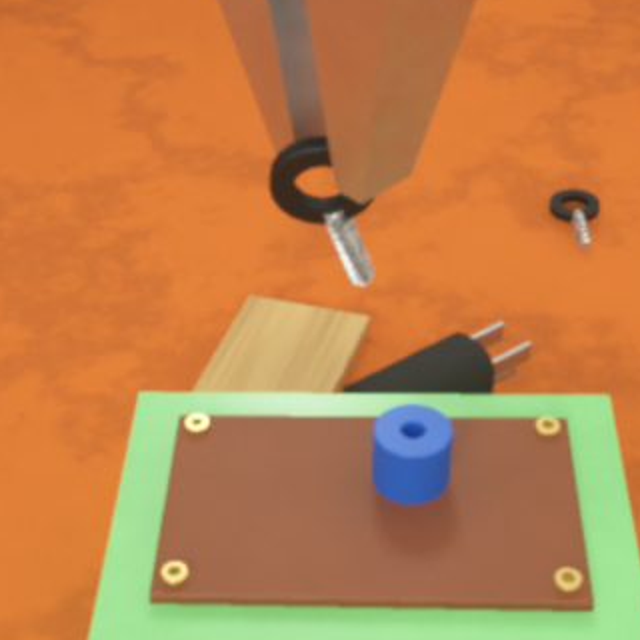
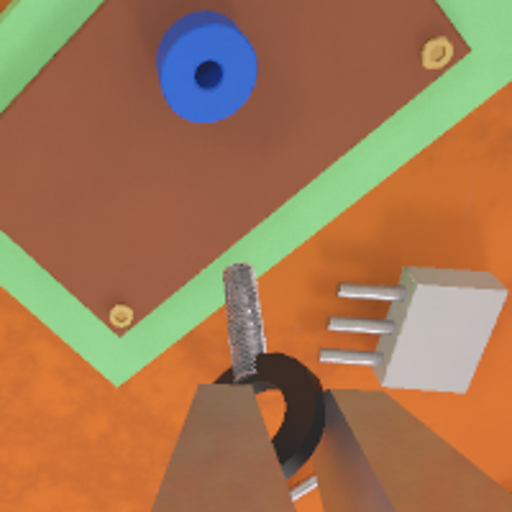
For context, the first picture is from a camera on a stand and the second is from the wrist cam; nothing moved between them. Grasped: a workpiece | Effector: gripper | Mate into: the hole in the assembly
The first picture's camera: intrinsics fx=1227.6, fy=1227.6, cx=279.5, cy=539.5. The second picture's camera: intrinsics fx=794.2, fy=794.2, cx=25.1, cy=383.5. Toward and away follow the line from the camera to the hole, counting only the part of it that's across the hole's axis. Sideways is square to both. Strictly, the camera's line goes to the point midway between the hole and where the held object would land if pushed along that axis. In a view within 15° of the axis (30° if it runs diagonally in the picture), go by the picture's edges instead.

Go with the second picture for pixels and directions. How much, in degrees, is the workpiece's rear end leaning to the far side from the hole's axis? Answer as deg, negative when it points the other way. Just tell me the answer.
20

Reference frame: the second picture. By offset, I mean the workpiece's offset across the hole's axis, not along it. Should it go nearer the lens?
Yes

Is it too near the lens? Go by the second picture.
No

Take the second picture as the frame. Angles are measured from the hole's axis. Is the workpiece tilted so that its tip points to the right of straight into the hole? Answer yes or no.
yes

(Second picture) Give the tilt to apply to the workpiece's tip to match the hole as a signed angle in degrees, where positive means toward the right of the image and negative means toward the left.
-9°
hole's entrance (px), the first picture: (413, 429)
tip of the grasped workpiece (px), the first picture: (362, 276)
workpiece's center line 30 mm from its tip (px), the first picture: (318, 170)
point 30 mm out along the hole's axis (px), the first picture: (418, 325)
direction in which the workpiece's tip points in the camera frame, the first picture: [0.31, 0.44, 0.84]
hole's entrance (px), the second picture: (208, 75)
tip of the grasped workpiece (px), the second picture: (238, 272)
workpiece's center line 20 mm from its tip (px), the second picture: (251, 379)
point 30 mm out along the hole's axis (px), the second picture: (229, 117)
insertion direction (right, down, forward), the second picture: [0.08, -0.55, 0.83]
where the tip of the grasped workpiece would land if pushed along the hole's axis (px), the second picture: (203, 164)
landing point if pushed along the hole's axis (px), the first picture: (360, 467)
